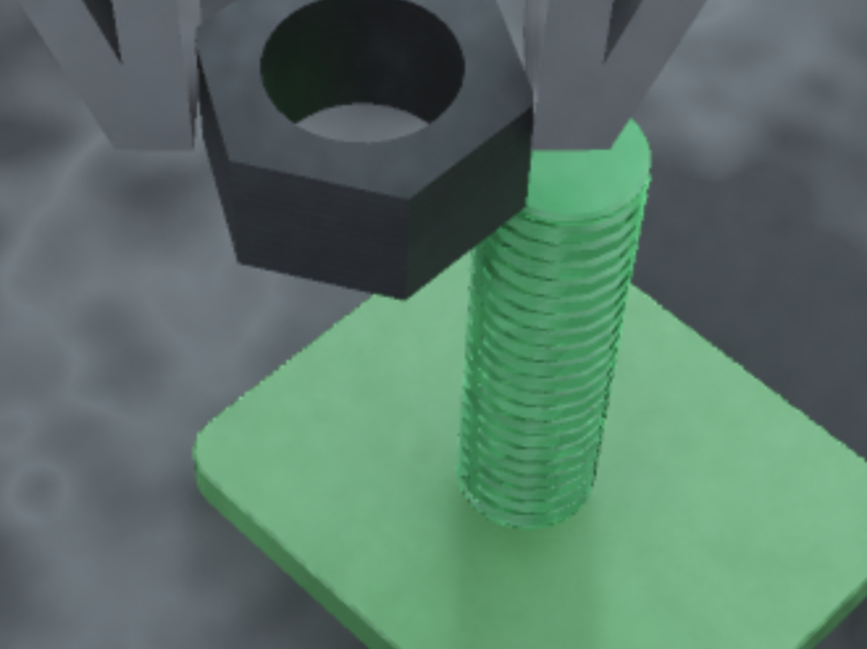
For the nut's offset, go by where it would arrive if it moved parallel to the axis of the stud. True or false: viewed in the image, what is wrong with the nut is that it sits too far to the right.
False
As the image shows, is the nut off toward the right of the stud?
No
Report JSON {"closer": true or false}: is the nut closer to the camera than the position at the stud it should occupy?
{"closer": true}
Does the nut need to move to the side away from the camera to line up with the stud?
Yes
